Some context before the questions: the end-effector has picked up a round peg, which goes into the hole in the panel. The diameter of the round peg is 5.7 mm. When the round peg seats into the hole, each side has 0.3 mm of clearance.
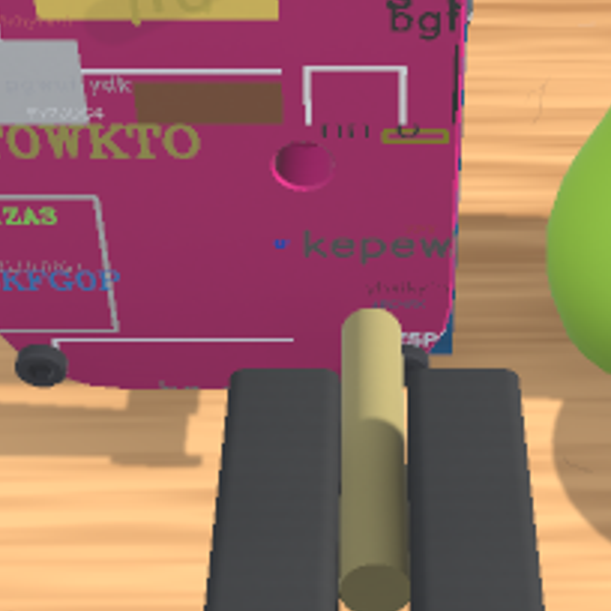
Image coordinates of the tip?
[371, 332]

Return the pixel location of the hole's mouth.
[303, 166]

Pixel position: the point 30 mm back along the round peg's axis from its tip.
[374, 545]

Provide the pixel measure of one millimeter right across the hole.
9.4

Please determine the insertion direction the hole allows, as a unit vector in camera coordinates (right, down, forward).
[0.00, -0.68, 0.73]

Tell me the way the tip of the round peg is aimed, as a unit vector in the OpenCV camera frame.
[-0.01, -0.52, 0.85]

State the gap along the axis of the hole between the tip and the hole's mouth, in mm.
24.1 mm

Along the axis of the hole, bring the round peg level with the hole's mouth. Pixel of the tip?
[371, 167]

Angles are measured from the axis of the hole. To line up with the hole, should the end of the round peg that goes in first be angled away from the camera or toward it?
toward

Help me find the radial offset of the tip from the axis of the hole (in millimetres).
7.2 mm
